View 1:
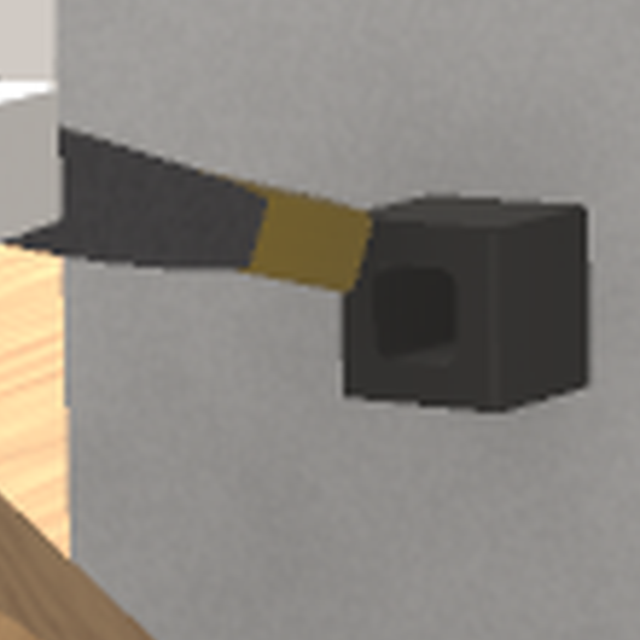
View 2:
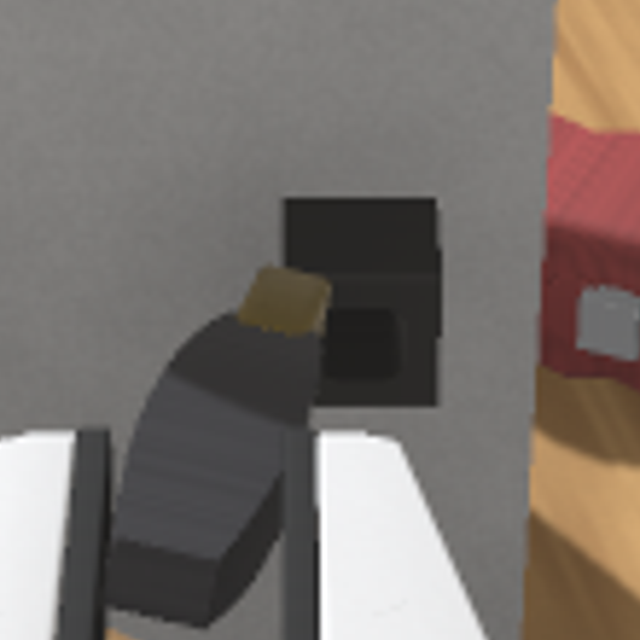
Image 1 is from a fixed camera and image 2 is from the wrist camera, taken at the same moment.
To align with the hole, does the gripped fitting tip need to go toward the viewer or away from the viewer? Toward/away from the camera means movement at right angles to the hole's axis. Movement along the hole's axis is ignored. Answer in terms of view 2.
Away
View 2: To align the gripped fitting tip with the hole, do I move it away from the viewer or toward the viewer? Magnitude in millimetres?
Away, 4.1 mm
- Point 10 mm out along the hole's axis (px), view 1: [320, 340]
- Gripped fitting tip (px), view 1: [333, 245]
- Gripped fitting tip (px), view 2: [289, 305]
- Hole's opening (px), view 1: [415, 315]
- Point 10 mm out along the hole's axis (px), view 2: [364, 428]
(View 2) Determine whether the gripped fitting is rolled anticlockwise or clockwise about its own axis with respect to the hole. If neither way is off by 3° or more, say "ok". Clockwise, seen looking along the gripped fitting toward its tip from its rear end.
Clockwise
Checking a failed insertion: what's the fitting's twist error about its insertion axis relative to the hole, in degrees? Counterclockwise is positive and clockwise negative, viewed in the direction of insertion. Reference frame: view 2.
-10°
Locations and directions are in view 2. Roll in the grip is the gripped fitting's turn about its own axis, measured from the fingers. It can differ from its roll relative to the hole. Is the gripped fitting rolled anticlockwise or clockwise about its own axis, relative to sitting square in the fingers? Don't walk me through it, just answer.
Clockwise
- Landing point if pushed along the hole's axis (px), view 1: [343, 242]
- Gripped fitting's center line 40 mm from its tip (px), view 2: [188, 520]
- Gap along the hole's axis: 1.1 mm
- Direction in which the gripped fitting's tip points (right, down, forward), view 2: [0.14, -0.34, 0.93]
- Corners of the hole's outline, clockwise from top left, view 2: [319, 309], [404, 309], [402, 379], [318, 379]
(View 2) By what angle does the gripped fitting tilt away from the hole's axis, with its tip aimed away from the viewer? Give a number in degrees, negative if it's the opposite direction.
15
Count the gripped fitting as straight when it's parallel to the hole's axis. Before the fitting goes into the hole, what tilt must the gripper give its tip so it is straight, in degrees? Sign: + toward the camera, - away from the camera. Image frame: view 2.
+15°
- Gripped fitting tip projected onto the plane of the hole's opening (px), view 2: [289, 296]
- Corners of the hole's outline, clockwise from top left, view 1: [372, 262], [456, 269], [457, 367], [374, 359]
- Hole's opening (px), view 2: [361, 344]
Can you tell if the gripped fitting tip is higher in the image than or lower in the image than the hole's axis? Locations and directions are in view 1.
Higher
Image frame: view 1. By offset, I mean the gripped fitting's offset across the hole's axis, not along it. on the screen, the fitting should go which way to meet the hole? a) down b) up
a
